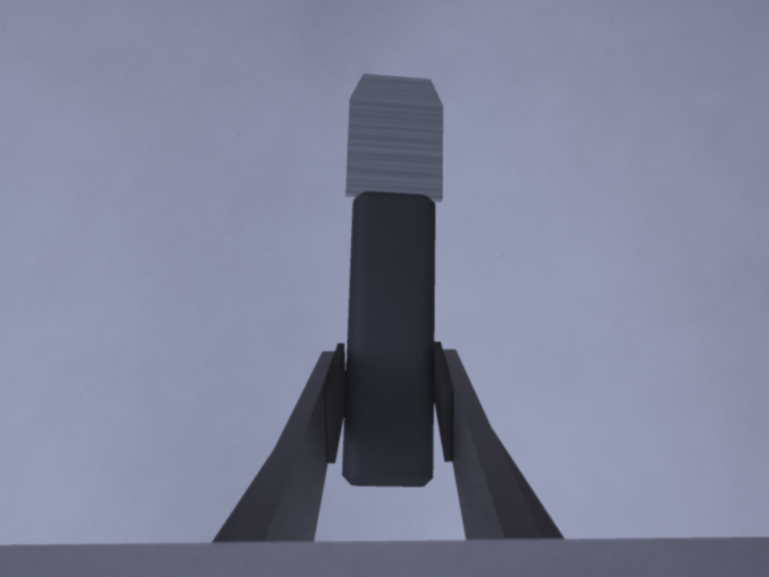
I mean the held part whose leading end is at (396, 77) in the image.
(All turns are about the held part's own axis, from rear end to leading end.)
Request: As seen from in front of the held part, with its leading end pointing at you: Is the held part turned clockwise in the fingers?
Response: No
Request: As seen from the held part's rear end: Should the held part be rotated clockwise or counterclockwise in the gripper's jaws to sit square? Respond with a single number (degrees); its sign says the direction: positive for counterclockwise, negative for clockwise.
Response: 7
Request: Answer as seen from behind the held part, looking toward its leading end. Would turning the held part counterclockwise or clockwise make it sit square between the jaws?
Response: Counterclockwise
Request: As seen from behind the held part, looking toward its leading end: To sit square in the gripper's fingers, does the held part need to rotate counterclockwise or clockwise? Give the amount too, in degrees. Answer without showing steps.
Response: Counterclockwise, 7 deg
